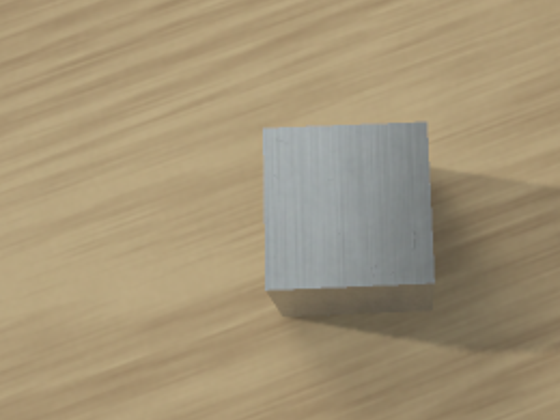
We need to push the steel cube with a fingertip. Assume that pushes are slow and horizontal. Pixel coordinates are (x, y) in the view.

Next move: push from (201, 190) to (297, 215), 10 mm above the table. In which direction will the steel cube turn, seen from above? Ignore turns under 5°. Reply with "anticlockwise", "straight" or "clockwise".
straight
